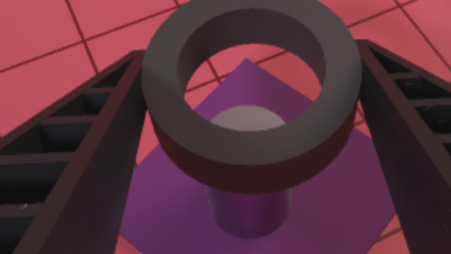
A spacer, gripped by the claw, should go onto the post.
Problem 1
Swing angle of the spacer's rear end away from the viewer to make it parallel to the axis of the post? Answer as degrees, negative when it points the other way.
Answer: 1

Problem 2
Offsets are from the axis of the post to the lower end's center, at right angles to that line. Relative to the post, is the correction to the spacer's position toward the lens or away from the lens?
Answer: Away from the lens

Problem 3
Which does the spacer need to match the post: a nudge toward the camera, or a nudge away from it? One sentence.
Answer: It needs a nudge away from the camera.

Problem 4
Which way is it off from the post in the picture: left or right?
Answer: Right

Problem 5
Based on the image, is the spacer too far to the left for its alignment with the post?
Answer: No
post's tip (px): (246, 145)
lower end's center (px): (253, 99)
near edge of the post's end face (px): (248, 187)
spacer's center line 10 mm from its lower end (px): (251, 72)
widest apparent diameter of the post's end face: 94 px
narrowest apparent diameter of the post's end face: 82 px
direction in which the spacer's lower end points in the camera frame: [0.03, 0.60, 0.80]
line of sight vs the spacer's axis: 32°
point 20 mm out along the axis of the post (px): (243, 99)
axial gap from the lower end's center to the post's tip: 26.5 mm
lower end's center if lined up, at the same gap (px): (242, 82)
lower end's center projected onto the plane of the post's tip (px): (256, 161)
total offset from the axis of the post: 5.1 mm
